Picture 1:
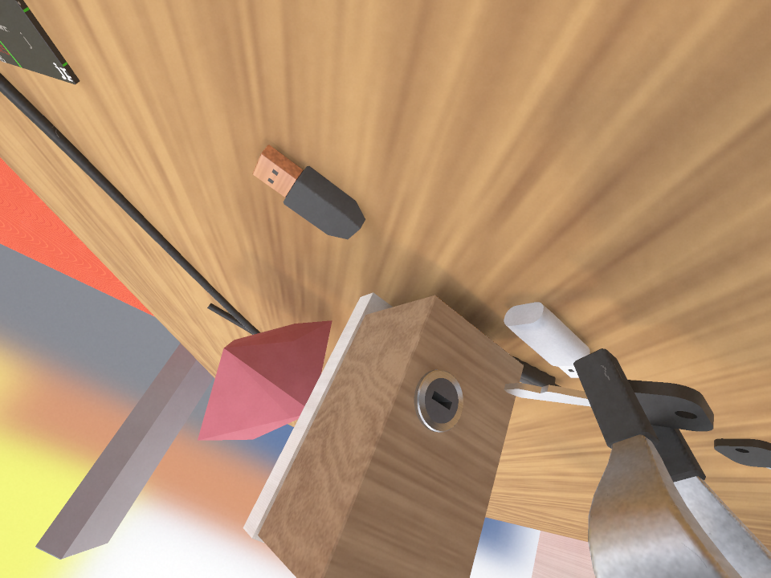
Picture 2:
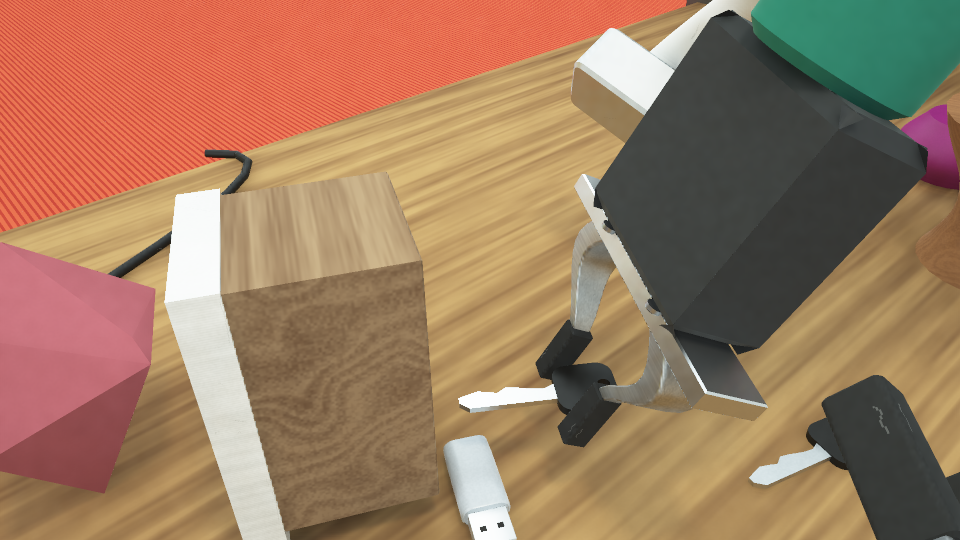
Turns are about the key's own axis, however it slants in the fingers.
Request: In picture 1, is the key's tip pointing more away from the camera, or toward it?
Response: away
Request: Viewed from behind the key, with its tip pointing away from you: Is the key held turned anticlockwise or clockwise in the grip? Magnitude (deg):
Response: clockwise, 4°
